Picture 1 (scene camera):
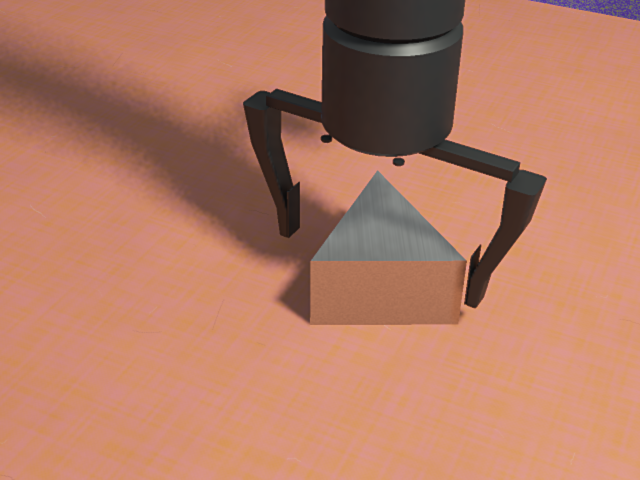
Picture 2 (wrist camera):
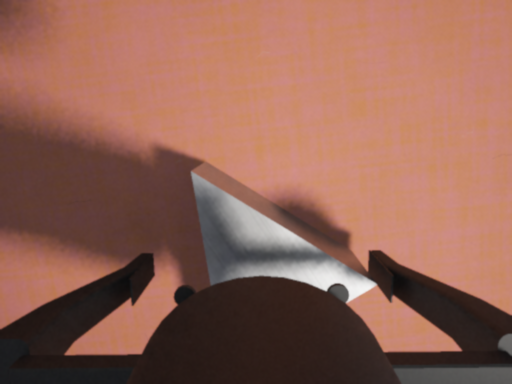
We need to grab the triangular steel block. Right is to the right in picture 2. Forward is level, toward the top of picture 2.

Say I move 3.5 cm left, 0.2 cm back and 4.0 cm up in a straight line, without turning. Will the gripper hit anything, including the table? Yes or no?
Yes
